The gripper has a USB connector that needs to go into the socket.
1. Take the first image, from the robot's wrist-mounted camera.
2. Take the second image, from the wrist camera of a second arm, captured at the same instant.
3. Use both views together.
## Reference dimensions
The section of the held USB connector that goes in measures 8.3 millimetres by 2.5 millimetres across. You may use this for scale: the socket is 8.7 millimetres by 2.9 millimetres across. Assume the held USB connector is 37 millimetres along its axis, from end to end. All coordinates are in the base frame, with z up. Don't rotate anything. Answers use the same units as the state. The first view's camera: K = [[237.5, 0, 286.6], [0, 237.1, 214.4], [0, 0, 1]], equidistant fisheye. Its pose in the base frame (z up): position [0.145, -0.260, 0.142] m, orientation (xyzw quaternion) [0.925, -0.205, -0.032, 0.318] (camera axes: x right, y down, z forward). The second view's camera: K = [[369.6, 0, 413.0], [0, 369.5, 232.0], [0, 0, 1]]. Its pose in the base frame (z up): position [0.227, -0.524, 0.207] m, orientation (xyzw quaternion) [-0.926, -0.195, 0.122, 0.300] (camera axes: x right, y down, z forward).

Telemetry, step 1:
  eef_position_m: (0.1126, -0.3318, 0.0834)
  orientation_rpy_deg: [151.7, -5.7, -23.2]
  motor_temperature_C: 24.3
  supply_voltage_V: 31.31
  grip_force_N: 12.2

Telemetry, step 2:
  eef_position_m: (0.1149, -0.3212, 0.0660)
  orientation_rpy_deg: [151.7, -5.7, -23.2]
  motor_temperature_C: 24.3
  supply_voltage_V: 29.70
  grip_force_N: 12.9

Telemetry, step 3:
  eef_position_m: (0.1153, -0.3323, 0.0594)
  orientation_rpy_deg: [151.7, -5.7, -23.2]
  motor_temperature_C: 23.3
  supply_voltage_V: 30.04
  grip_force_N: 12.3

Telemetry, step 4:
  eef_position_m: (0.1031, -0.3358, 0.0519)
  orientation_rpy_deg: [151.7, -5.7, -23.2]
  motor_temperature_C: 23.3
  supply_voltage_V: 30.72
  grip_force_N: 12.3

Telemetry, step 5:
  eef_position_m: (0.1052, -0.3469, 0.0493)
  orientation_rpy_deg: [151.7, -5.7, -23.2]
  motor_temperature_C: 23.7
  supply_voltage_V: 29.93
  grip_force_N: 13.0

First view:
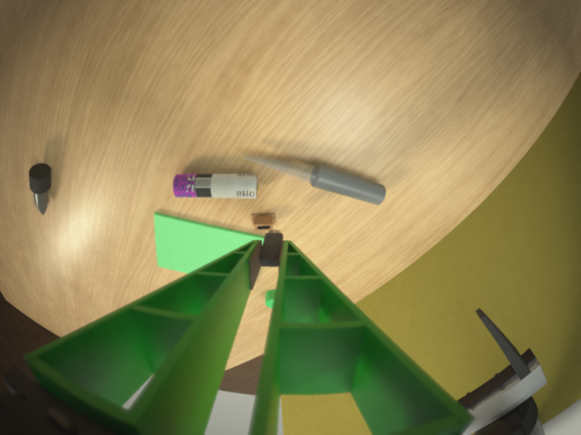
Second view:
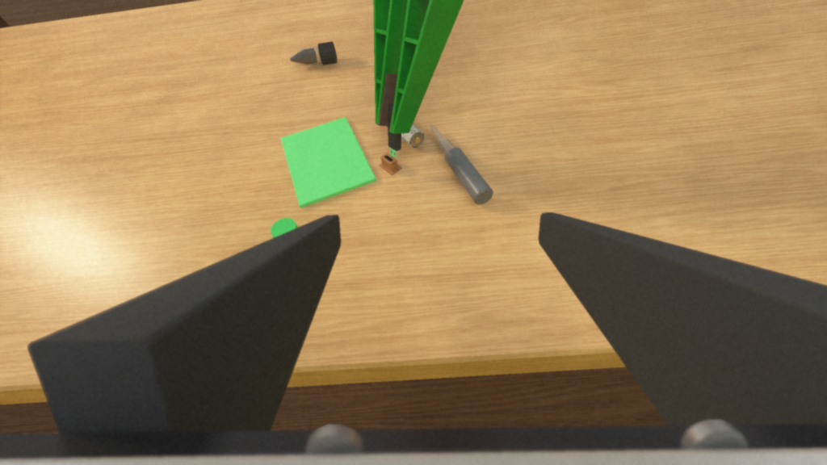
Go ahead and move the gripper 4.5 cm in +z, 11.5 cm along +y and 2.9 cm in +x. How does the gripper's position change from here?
(0.0290, 0.1150, 0.0450)
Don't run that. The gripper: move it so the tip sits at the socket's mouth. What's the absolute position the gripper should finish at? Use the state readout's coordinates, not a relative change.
(0.0981, -0.3448, 0.0439)
